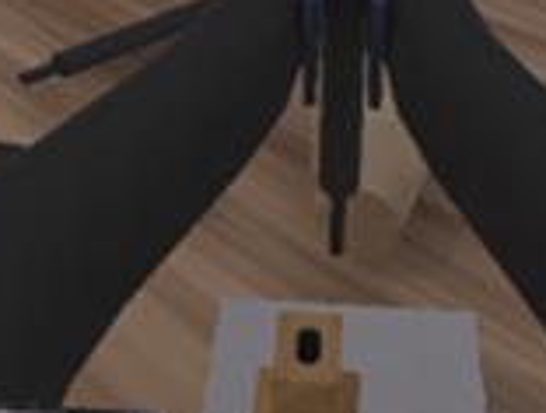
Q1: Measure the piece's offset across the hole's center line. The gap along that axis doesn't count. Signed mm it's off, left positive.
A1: -2.3 mm
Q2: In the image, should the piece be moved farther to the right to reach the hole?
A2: No
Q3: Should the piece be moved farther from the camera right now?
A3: No
